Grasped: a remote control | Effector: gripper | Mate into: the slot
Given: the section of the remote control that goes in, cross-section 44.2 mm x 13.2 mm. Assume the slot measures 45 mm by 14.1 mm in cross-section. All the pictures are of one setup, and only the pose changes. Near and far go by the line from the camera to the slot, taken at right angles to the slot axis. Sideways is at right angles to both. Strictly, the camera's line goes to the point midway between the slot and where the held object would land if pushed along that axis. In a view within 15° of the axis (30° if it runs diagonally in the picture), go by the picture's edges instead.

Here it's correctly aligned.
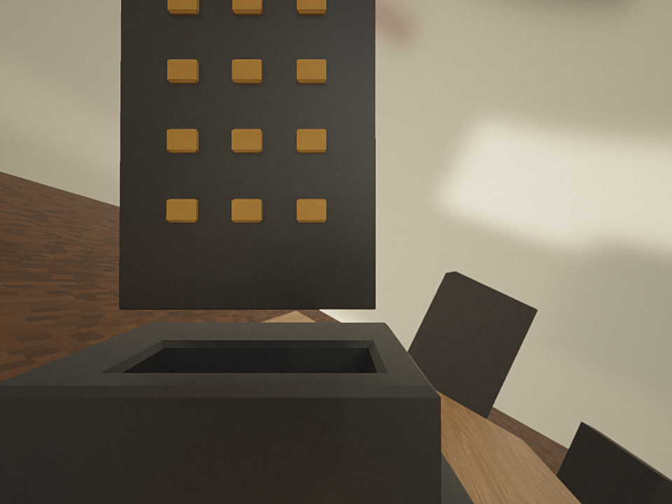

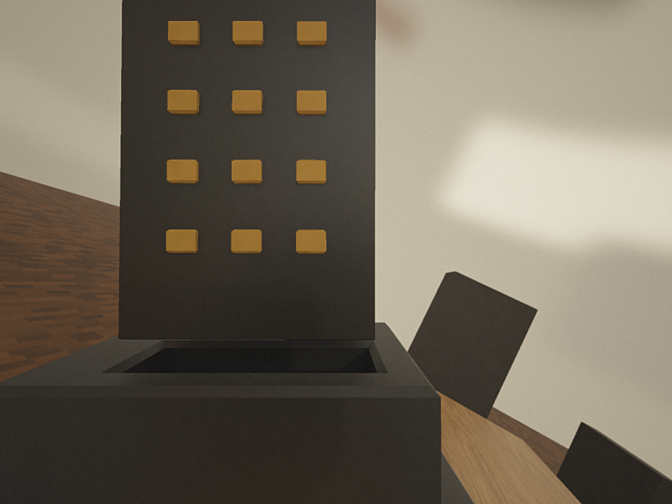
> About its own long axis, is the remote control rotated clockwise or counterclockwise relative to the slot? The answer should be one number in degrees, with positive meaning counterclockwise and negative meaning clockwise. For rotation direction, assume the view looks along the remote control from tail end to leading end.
0
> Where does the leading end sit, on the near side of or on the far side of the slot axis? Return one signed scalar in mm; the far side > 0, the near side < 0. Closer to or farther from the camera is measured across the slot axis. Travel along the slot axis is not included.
+0.2
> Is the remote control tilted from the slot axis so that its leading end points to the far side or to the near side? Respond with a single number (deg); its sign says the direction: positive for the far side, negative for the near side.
0
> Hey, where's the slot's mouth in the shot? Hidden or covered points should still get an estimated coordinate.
(257, 354)

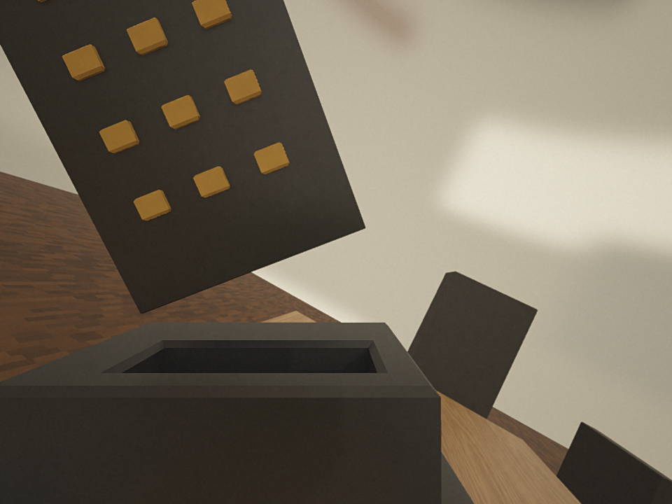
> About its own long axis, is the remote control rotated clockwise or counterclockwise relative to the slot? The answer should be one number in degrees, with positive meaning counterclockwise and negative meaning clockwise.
0
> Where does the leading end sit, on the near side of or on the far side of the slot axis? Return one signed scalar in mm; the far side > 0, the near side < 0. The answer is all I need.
+2.5
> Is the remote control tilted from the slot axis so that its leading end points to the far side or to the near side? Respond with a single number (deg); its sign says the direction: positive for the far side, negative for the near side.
+4
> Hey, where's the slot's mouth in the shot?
(257, 354)

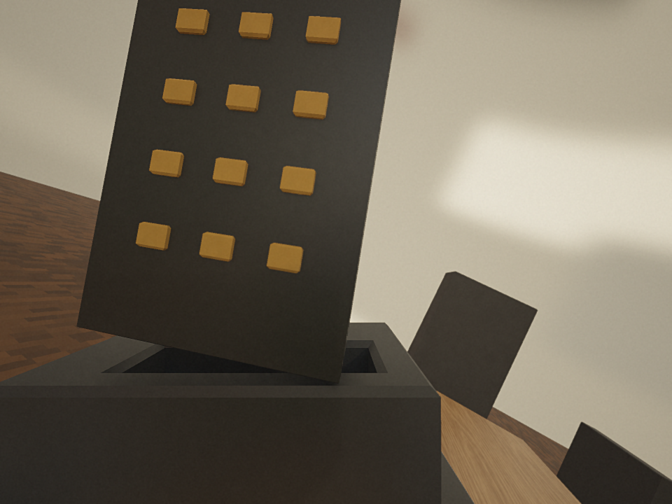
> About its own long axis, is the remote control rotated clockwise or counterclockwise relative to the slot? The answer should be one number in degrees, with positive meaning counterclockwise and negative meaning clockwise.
-6
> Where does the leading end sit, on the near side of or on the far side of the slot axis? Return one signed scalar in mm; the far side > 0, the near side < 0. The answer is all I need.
-2.3
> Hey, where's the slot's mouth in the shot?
(257, 354)

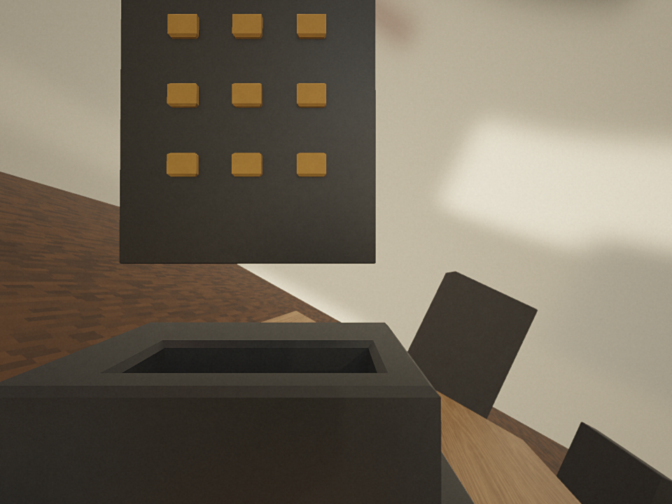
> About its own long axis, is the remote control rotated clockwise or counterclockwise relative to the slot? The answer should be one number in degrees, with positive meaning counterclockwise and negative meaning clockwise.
0
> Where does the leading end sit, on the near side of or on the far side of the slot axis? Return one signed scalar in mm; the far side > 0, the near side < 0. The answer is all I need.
0.0
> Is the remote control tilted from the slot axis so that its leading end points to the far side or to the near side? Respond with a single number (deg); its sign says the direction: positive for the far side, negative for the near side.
0
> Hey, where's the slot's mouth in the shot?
(257, 354)

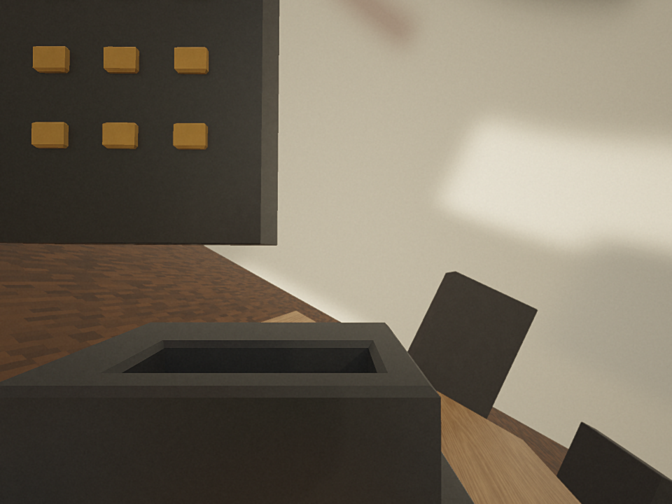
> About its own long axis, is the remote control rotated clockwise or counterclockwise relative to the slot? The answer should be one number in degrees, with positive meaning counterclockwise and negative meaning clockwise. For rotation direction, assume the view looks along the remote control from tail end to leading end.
0
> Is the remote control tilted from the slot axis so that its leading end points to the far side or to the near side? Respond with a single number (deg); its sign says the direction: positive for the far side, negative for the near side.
0
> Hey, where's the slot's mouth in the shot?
(257, 354)

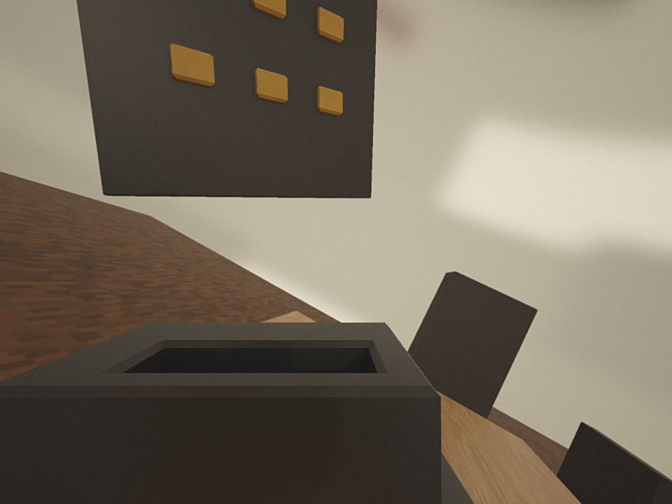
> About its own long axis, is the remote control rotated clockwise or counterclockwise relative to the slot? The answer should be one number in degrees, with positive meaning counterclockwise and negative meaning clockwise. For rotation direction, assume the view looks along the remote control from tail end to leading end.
+35
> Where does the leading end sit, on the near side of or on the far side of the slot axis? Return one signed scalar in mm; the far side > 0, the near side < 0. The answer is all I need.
-2.9
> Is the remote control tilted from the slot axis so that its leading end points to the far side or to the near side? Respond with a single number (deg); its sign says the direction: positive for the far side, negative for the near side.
+10
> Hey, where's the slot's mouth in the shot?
(257, 354)

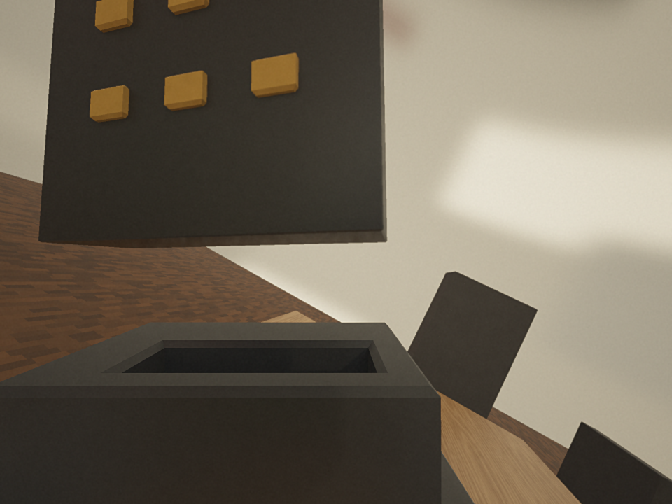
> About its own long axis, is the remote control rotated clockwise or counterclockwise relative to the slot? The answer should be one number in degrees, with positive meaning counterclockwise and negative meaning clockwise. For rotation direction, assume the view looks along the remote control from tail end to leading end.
-13
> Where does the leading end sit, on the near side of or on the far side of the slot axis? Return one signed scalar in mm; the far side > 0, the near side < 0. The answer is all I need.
-15.6
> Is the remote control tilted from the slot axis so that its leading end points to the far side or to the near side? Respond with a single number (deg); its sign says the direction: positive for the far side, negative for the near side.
-3
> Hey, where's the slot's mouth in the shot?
(257, 354)
